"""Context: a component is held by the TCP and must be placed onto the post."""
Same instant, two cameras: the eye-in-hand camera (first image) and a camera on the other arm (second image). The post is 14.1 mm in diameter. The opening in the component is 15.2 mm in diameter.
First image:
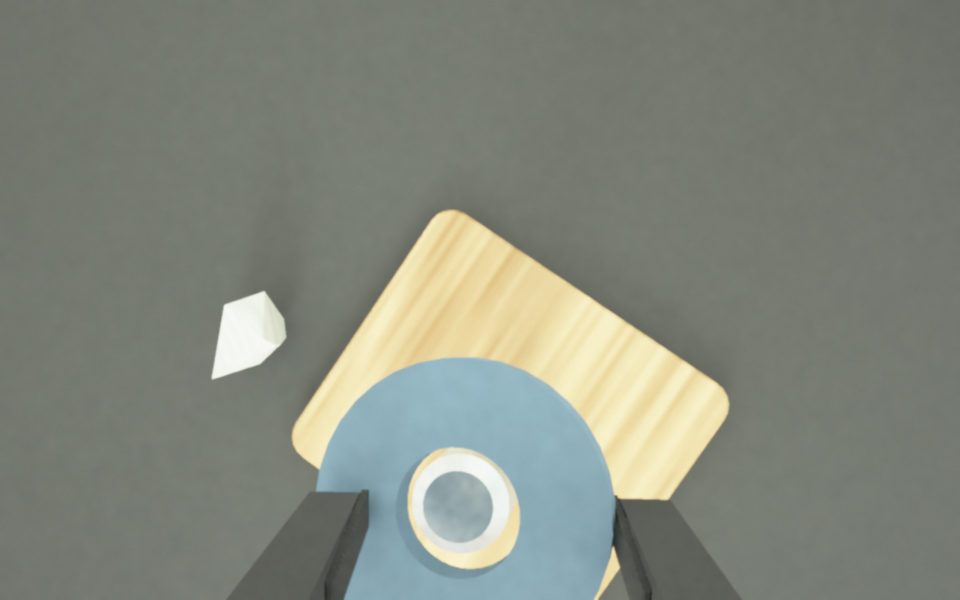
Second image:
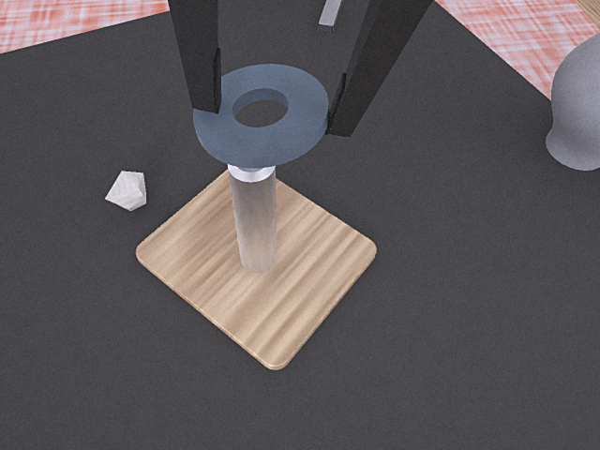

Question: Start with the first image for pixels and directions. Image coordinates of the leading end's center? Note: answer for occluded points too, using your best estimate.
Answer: (466, 505)
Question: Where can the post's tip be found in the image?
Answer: (457, 506)
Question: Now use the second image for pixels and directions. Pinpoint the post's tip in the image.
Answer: (251, 159)
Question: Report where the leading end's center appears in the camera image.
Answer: (262, 118)
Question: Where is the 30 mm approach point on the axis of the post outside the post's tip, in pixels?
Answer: (244, 75)
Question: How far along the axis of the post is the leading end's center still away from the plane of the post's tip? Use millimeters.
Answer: 13.1 mm
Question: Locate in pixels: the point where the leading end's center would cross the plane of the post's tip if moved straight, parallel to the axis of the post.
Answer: (263, 151)
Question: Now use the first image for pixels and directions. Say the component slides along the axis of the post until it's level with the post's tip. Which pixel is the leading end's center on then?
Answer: (481, 483)
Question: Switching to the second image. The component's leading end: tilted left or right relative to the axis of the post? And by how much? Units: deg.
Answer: right, 7 deg
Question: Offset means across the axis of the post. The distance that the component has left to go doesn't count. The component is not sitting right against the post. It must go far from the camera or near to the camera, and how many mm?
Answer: Near to the camera, by 2.7 mm.
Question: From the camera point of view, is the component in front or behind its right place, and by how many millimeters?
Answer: Behind, 2.7 mm
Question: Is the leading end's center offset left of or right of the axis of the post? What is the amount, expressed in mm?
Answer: right, 3.9 mm
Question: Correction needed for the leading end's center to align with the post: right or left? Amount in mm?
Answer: left, 3.9 mm
